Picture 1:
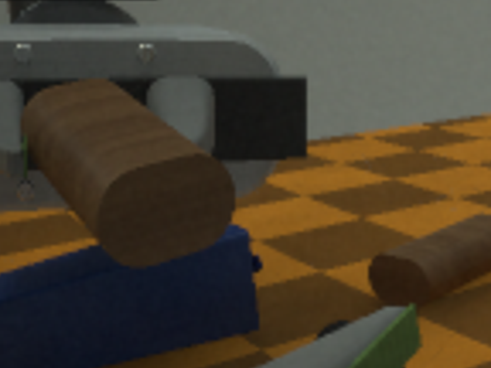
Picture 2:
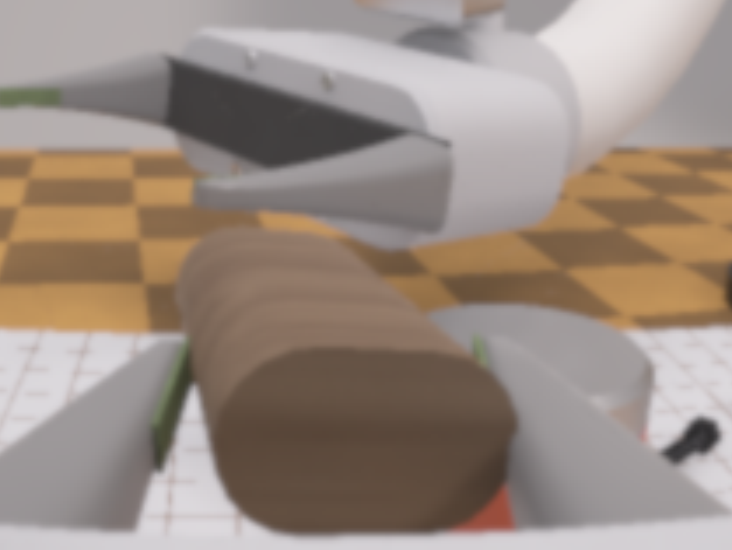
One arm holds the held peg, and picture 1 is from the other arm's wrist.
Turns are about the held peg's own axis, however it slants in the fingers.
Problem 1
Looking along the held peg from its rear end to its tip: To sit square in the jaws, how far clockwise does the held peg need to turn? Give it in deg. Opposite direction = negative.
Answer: -7

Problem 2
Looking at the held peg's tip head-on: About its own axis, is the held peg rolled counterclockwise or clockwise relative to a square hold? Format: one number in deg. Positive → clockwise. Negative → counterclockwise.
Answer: -7

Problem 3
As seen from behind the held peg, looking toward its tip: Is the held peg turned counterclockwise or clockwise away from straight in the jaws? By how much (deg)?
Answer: Clockwise, 7°

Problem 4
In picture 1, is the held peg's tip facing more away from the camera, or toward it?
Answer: Toward
